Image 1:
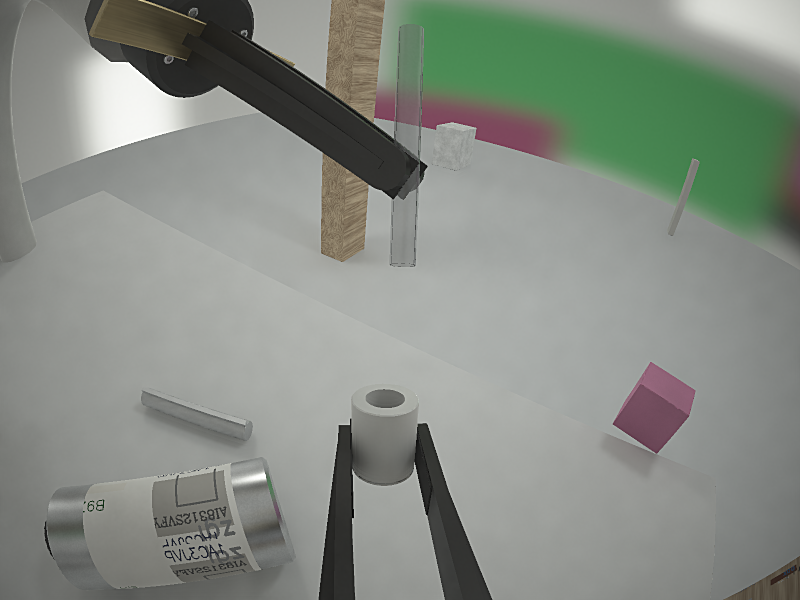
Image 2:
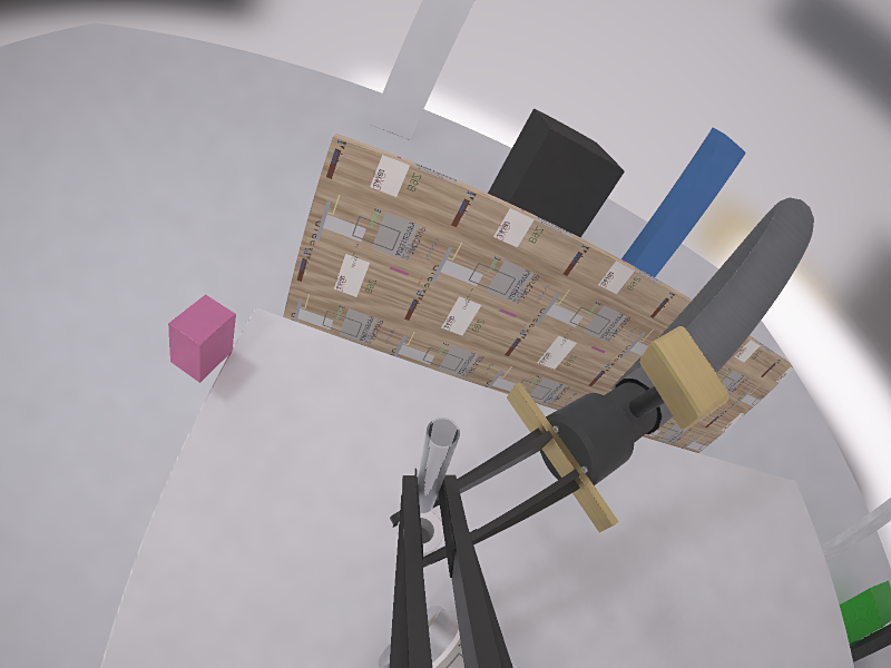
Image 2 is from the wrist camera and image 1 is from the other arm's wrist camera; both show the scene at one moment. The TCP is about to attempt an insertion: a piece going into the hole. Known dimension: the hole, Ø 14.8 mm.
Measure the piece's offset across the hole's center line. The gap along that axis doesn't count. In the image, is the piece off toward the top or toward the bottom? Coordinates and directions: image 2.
Top
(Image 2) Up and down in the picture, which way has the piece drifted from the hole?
Up
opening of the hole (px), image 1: [385, 398]
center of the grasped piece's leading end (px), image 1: [402, 265]
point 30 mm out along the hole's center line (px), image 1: [387, 321]
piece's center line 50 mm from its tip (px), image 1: [408, 115]
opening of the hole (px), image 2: [420, 530]
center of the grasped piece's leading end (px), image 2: [423, 503]
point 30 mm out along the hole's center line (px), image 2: [423, 520]
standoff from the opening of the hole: 0.0498 m
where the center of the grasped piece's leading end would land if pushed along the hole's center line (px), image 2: [417, 523]
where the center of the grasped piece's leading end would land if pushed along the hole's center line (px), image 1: [396, 398]
